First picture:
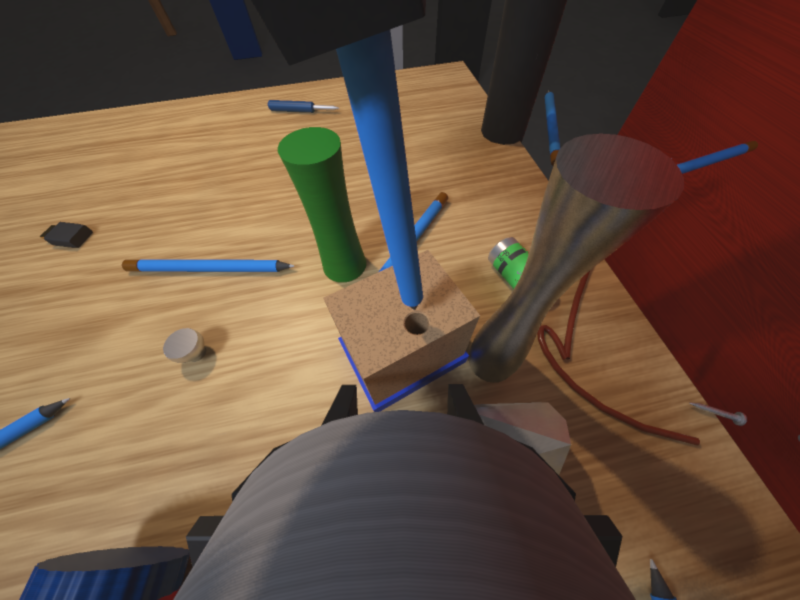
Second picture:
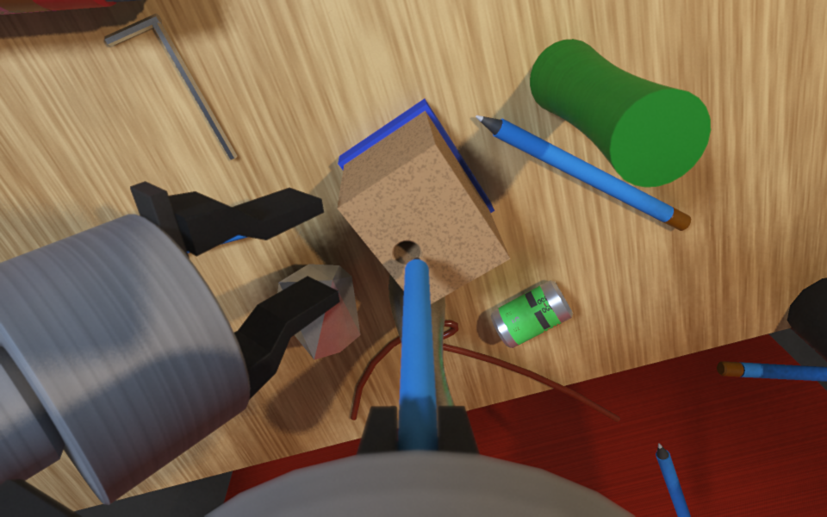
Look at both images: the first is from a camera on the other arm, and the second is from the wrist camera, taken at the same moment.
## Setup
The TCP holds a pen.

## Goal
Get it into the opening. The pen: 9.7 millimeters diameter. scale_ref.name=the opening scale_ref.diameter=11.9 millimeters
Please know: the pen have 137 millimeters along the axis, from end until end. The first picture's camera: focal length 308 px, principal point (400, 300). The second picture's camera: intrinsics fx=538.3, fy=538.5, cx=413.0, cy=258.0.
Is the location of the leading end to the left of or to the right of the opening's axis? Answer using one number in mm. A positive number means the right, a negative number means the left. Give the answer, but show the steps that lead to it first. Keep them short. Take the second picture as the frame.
Leading end at (416, 257), opening at (406, 253)
Gap along the axis ≈ 6.0 mm
Pushed straight in, it lands at (415, 250)
Its miss has a component of 9.3 px to the right
Scale that way ≈ 2.3 px/mm
Offset = 9.3 / 2.3 = 4.0 mm
Answer: 4.0
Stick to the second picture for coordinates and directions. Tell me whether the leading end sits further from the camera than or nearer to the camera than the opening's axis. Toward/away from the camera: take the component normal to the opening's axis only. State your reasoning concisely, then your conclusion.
The second picture: leading end at (416, 257), opening at (406, 253)
The first picture: leading end at (414, 309), opening at (417, 322)
Let g be the gap along the axis, d the offset away from the second picture's camera, and s the offset to the right in the second picture
s ≈ 4.0 mm
In the second picture it looks 2.0 mm out along the axis: 0.49 g + 0.87 d - 0.02 s = 2.0
In the first picture it looks -1.4 mm across the axis (right is positive): 1.0 d - 0.09 s = -1.4
Solving: g = 6.1 mm, d = -1.0 mm
Answer: Nearer
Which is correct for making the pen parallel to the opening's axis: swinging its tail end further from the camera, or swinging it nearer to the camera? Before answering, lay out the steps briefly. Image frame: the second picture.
Leading end at (416, 257)
50 mm back along its center line: (417, 317)
If it were straight, that would be at (425, 328)
The difference has a component of 11.8 px nearer to the camera
At about 2.37 px/mm, that's 11.8 / 2.37 = 5.0 mm
Its tail end leans asin(5.0 / 50) = 6° that way, so its leading end points further from the camera
Answer: Further
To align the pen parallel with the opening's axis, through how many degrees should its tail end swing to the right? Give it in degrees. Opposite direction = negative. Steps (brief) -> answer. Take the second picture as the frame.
Leading end at (416, 257)
50 mm back along its center line: (417, 317)
If it were straight, that would be at (425, 328)
The difference has a component of 7.4 px to the left
At about 2.93 px/mm, that's 7.4 / 2.93 = 2.5 mm
Its tail end leans asin(2.5 / 50) = 3° that way, so its leading end points to the right
Answer: 3
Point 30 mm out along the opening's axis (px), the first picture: (418, 289)
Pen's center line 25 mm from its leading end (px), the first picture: (409, 282)
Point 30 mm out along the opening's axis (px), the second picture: (410, 291)
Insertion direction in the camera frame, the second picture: [-0.06, -0.49, 0.87]
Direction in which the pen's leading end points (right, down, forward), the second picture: [0.00, -0.41, 0.91]
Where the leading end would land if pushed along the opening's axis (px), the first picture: (414, 315)
